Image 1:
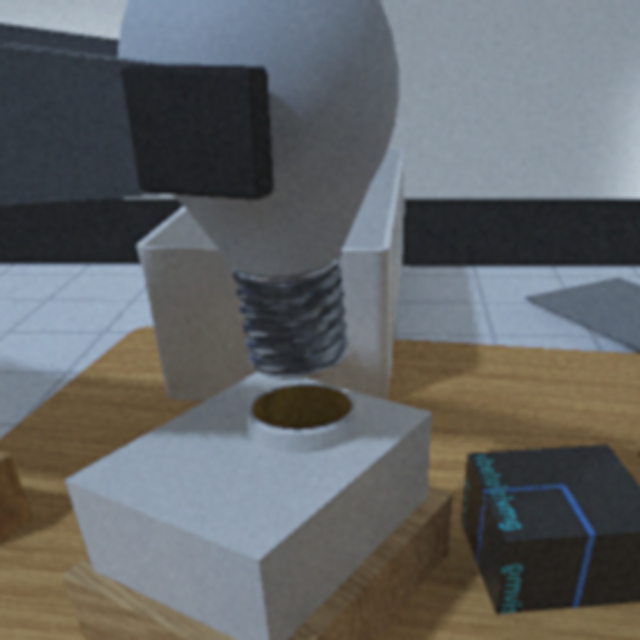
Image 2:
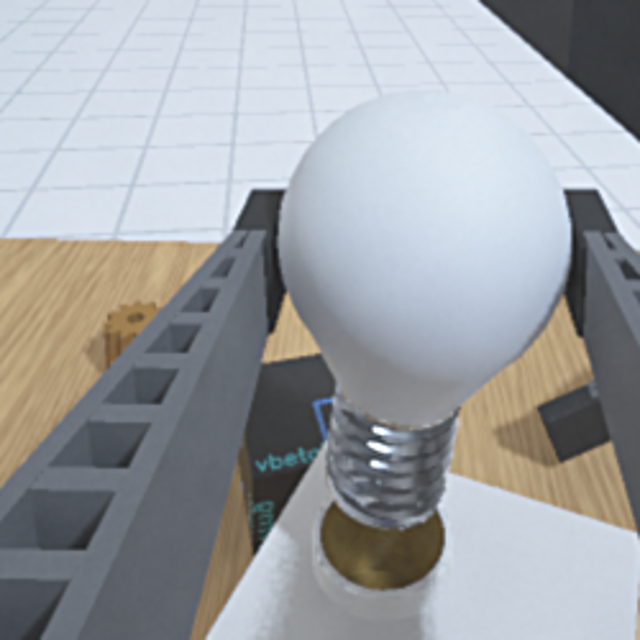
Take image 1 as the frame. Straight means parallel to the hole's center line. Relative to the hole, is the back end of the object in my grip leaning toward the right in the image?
No
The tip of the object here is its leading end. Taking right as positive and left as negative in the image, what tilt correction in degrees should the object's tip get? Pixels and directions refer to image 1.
-3°
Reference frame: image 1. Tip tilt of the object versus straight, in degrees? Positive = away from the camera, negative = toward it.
+5°
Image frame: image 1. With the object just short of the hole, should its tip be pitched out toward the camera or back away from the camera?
Out toward the camera
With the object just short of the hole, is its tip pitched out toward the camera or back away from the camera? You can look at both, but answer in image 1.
Back away from the camera
